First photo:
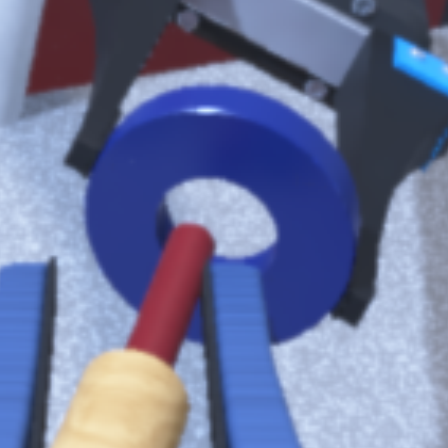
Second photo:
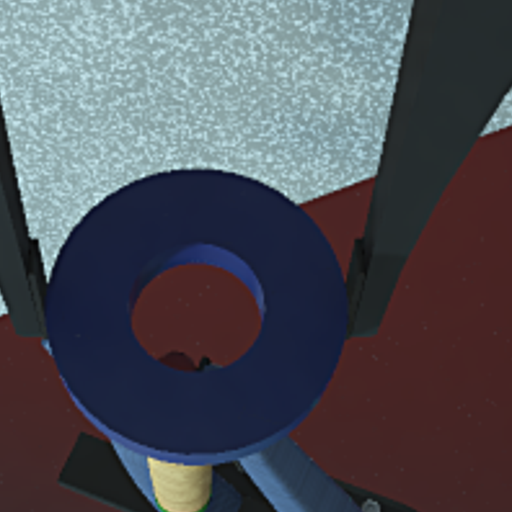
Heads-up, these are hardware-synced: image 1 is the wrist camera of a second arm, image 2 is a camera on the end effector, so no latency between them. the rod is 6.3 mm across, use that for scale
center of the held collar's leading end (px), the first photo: [215, 233]
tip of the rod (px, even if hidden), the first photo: [193, 240]
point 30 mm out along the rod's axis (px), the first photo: [235, 129]
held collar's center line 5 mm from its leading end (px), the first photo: [222, 214]
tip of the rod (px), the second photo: [174, 371]
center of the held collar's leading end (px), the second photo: [196, 324]
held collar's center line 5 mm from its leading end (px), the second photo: [196, 312]
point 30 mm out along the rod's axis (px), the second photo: [169, 304]
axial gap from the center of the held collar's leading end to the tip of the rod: 9 mm
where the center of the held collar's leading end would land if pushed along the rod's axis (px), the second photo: [196, 344]
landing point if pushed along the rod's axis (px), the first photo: [201, 274]
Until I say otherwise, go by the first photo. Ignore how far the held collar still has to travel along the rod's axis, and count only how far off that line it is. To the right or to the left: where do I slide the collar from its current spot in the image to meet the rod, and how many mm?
To the left, 2 mm
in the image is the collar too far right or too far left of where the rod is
too far right
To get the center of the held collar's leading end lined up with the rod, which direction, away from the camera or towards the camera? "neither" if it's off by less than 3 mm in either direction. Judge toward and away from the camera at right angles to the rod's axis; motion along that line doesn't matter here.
towards
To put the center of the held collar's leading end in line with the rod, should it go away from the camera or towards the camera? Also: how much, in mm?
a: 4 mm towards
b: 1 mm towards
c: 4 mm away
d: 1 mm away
a
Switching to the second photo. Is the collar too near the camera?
No
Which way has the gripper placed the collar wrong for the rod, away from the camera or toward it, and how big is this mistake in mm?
Away from the camera, 4 mm.
